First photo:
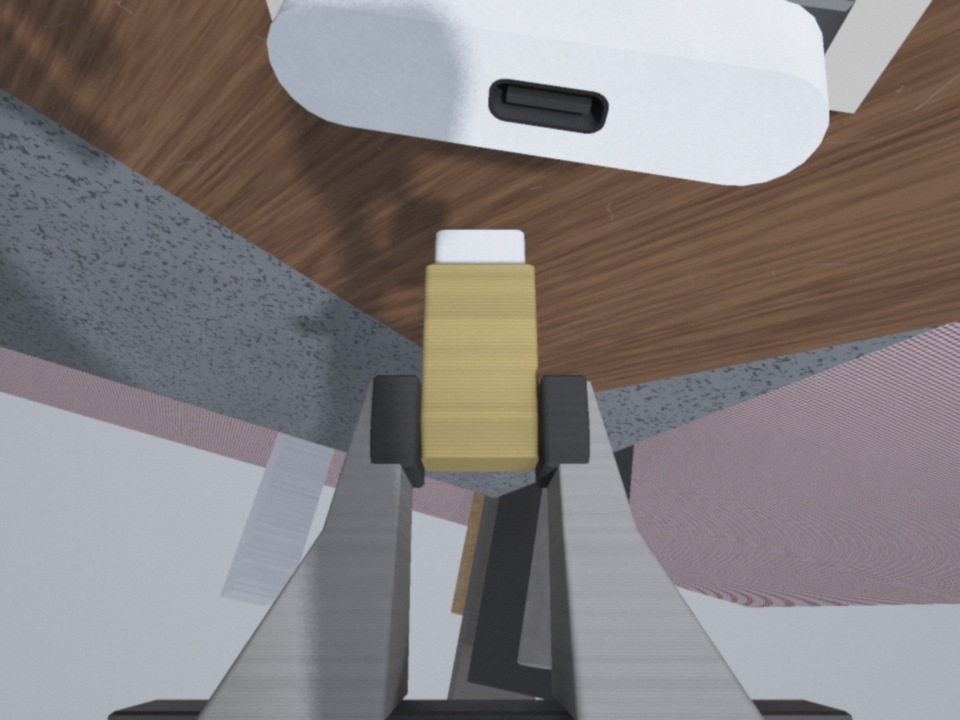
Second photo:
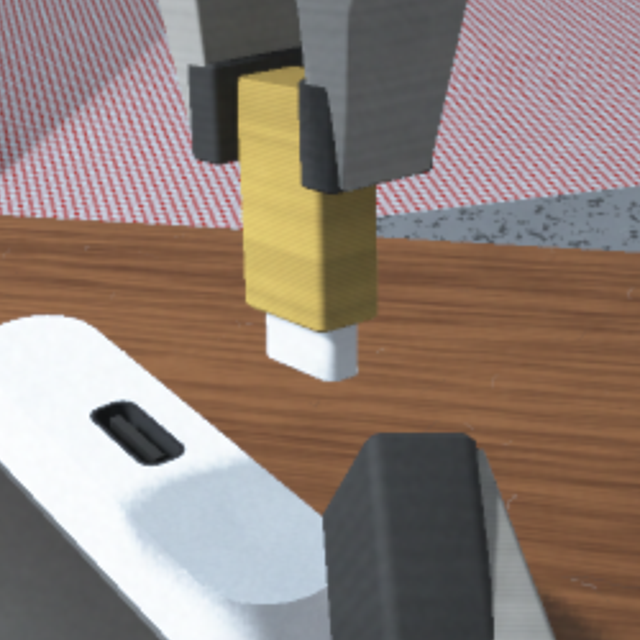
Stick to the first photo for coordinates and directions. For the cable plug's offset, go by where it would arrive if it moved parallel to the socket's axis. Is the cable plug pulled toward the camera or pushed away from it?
pushed
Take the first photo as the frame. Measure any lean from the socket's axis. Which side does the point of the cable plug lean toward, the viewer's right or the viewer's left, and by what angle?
The viewer's left, 11°
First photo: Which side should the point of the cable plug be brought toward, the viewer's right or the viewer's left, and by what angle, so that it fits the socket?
The viewer's right, 11°
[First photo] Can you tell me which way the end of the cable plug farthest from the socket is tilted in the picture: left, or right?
Right
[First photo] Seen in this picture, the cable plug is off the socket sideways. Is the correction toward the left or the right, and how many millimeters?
Toward the right, 6.5 mm
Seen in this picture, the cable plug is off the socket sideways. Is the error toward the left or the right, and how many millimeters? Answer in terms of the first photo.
Toward the left, 6.5 mm
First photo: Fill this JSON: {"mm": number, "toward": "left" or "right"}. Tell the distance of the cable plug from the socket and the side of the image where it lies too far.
{"mm": 6.5, "toward": "left"}
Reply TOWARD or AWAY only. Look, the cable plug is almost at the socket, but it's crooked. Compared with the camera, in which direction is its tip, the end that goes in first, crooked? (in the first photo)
TOWARD
